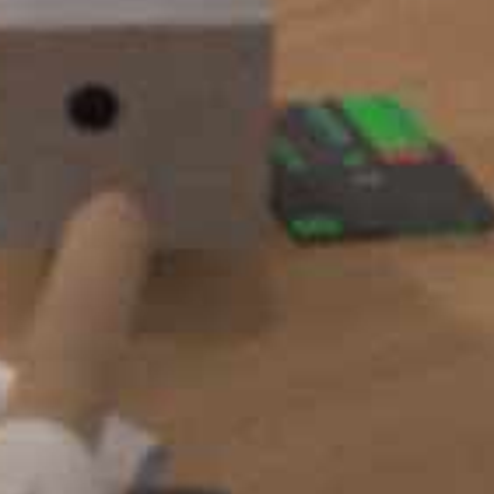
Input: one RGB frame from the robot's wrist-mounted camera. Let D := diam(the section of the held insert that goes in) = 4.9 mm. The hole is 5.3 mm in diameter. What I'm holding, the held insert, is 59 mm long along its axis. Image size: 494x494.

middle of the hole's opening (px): (93,108)
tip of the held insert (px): (116,210)
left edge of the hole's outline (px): (65,111)
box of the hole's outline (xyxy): [65, 83, 120, 132]
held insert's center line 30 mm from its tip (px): (49,432)
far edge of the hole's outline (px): (96,132)
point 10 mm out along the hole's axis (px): (100,158)
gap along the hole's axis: 18 mm
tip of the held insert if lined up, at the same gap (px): (106,201)
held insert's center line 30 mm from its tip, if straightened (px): (150,433)
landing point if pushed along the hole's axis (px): (102,116)

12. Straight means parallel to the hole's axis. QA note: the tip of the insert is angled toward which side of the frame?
Right

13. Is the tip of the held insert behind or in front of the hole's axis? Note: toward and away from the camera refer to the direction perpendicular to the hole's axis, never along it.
behind

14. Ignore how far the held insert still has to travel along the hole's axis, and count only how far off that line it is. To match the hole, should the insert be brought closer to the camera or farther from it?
Closer
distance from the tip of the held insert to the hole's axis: 1 mm
